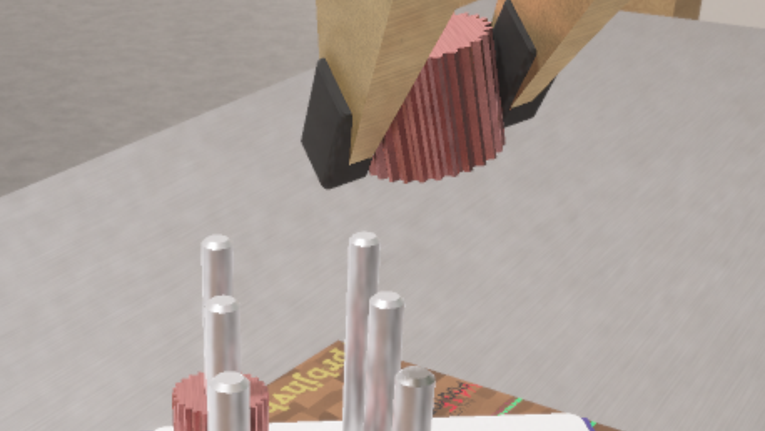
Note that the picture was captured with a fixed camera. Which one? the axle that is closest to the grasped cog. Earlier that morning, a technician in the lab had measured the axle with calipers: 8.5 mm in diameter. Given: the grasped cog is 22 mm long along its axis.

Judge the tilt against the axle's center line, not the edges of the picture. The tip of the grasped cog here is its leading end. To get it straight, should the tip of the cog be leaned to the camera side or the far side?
Lean it 5° to the camera side.
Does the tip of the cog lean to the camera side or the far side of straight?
It leans to the far side, by 5°.
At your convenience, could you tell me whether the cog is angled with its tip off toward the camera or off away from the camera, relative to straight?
Away
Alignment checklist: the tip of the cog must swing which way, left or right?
left
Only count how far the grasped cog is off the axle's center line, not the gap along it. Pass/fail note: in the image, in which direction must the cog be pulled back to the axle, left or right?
Left
